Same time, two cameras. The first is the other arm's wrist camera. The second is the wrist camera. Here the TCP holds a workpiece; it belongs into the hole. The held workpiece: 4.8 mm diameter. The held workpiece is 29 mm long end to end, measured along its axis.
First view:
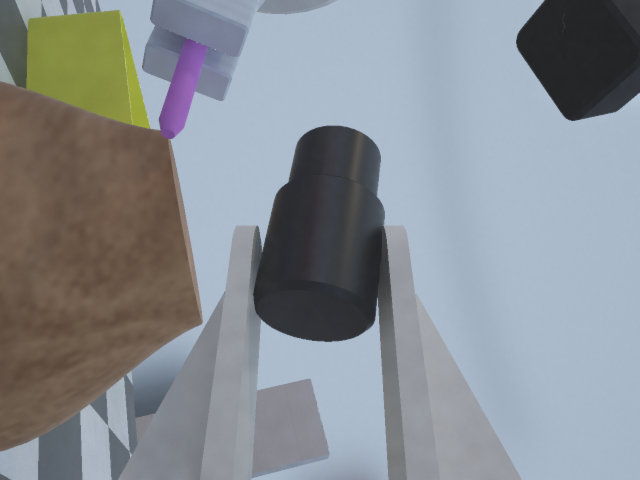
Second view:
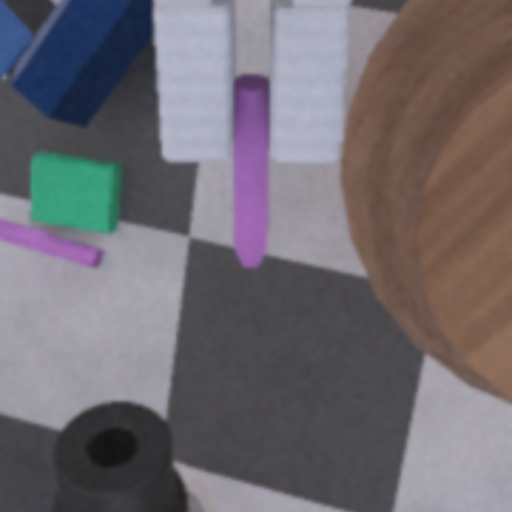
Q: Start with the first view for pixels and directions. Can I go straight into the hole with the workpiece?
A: No. Tilt the workpiece's tail end 2.9 deg to the right, pivoting on its tip. Shift the workpiece 28.9 mm to the right and 13.8 mm toward the viewer. Then guide it straight in.
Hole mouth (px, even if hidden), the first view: x=338, y=154
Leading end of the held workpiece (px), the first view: x=168, y=134
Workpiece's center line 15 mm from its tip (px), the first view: x=185, y=77
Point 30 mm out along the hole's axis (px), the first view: x=356, y=40
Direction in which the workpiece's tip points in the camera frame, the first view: [-0.09, 0.84, -0.53]
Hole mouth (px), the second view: x=113, y=444
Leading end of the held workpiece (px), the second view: x=250, y=262
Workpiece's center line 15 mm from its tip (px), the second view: x=251, y=173
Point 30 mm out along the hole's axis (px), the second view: x=89, y=254
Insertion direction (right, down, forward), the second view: [-0.03, 0.82, 0.57]
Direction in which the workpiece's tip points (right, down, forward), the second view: [-0.02, 0.85, 0.53]
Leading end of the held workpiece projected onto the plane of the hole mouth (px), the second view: x=250, y=289
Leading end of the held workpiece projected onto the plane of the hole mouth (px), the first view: x=159, y=155
